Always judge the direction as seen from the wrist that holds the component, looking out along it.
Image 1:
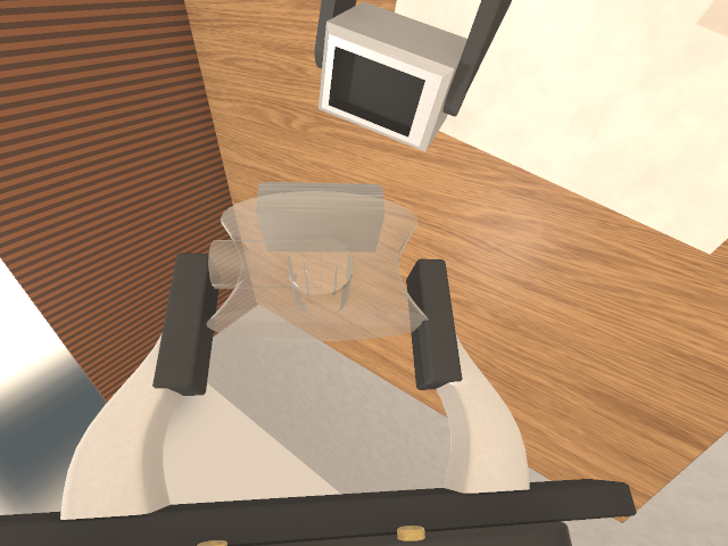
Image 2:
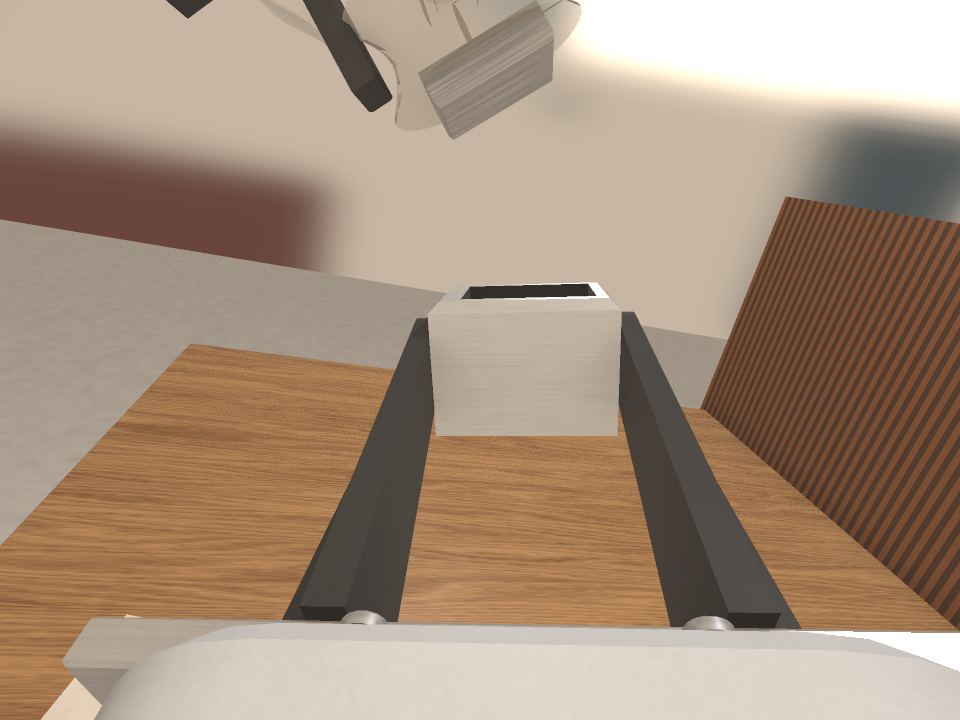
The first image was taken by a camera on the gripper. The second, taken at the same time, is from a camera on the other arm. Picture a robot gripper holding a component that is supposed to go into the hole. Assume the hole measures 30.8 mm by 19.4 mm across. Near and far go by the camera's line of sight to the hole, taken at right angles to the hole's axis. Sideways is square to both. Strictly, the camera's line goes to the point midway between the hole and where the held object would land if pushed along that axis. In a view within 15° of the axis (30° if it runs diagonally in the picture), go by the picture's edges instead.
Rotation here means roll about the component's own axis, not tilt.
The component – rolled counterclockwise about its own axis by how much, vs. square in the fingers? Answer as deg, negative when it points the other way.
+3
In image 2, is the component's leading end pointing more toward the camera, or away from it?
Toward
